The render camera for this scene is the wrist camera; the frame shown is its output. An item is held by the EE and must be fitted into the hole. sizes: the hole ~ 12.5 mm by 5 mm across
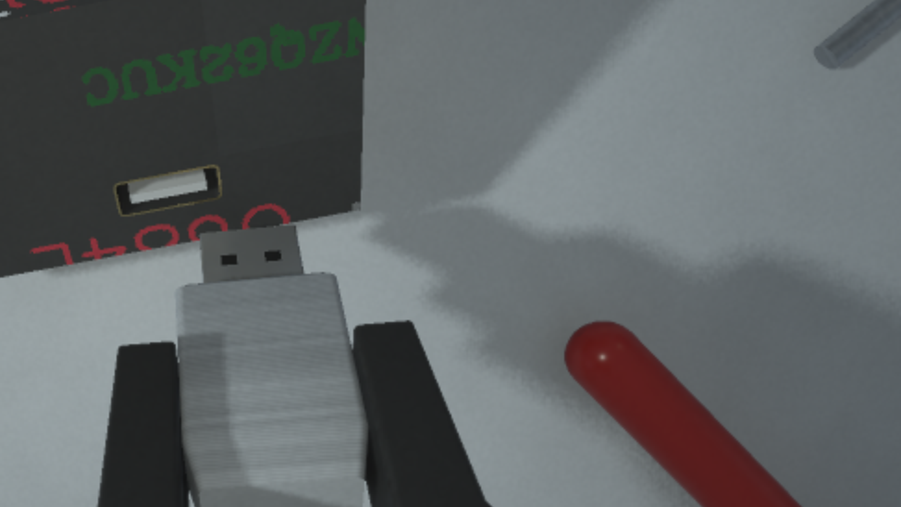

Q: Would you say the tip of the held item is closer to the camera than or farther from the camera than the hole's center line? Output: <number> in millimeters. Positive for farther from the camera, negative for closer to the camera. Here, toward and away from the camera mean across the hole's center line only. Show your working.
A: Tip at [247, 241], hole at [168, 191]
Gap along the axis ≈ 3.9 mm
Pushed straight in, it lands at [242, 220]
Its miss has a component of 46.1 px farther from the camera
Scale that way ≈ 5.92 px/mm
Offset = 46.1 / 5.92 = 7.8 mm
=> +7.8
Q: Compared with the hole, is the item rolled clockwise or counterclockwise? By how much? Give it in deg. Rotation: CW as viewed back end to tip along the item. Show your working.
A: Across its tip, its midline runs from [200, 245] to [295, 236]
Matched to the hole, that would run from [200, 247] to [295, 235]
So it's rolled about 2° clockwise
=> 2 degrees clockwise
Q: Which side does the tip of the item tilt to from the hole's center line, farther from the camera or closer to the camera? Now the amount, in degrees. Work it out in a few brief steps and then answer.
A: If it were straight, the item would be seen about 45° from end-on
It's seen about 41° from end-on
Its back end leans 45 - 41 = 4° closer to the camera, so its tip points farther from the camera
=> 4 degrees farther
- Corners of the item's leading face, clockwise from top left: [198, 232], [295, 223], [295, 250], [201, 259]
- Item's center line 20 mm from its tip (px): [262, 357]
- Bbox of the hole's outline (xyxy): [115, 165, 220, 215]
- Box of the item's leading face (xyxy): [198, 223, 295, 259]
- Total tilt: 7 degrees
